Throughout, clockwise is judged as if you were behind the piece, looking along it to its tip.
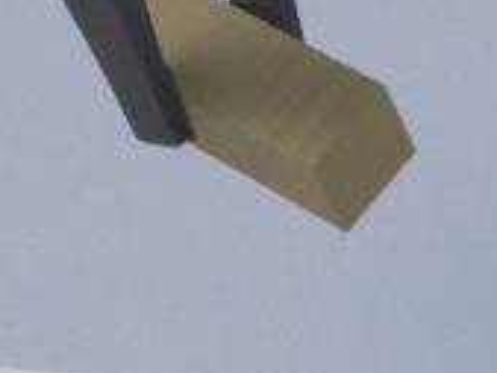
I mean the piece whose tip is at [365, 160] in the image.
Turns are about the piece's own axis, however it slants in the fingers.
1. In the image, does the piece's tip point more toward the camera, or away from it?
Toward
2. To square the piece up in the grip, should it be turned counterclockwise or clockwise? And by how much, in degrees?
21 degrees counterclockwise
